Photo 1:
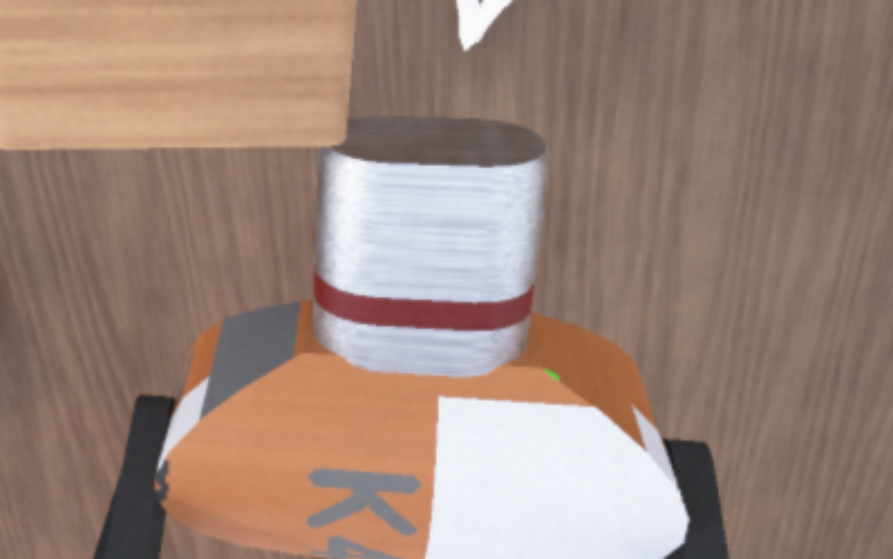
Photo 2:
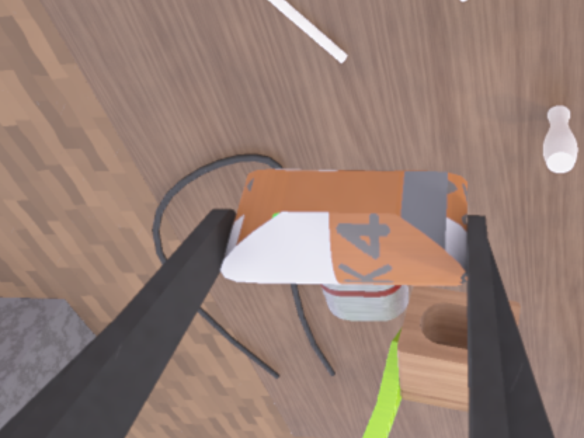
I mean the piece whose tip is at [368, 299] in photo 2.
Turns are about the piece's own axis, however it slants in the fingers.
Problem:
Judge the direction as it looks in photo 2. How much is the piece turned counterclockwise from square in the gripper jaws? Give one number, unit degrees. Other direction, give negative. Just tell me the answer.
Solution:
0.1
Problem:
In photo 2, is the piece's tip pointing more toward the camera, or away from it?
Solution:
away
